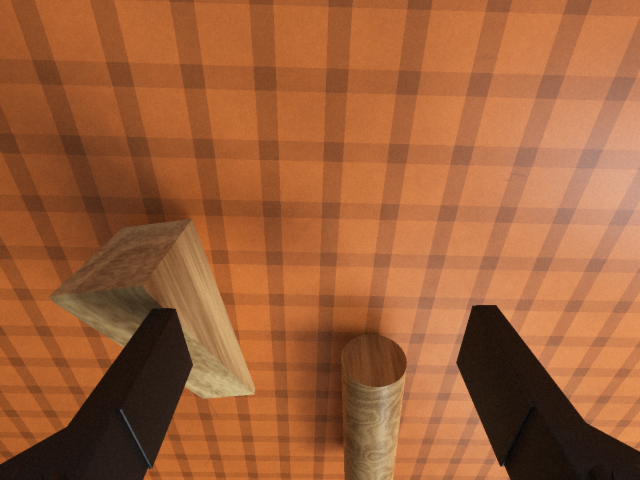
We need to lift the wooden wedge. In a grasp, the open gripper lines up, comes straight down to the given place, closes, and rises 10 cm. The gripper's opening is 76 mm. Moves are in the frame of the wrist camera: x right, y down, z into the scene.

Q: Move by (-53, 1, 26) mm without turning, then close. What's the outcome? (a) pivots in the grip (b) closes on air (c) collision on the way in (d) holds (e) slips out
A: d

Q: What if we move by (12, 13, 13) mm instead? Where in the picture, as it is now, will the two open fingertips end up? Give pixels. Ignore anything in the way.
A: (239, 369) and (484, 366)

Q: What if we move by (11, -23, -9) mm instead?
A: (215, 255) and (524, 252)

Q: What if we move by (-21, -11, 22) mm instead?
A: (148, 288) and (373, 285)

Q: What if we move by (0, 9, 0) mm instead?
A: (185, 371) and (463, 369)

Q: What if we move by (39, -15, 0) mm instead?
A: (329, 282) and (608, 279)

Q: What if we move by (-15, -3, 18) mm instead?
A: (160, 313) and (392, 310)
